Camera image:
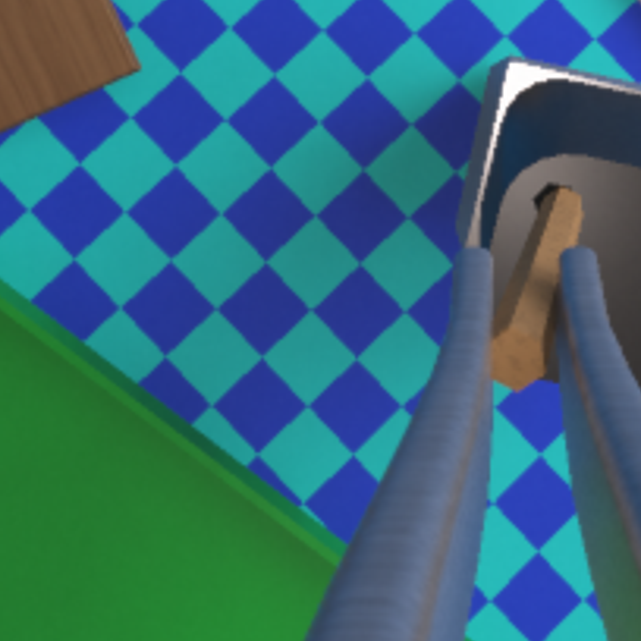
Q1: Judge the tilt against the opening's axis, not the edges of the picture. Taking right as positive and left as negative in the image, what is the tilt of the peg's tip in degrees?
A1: 6°
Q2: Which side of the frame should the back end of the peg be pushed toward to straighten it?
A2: Right
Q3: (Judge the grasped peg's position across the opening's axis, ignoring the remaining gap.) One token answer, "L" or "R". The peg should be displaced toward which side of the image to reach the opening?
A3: L
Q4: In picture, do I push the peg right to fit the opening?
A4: No
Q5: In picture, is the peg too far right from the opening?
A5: Yes
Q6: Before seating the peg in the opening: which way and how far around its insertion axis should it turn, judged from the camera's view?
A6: counterclockwise 10°
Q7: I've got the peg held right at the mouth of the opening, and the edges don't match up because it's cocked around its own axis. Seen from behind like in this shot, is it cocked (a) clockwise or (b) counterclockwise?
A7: a
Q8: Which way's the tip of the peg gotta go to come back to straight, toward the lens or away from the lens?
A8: Toward
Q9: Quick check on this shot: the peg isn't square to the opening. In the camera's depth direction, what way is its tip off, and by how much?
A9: Away from the camera, 12°
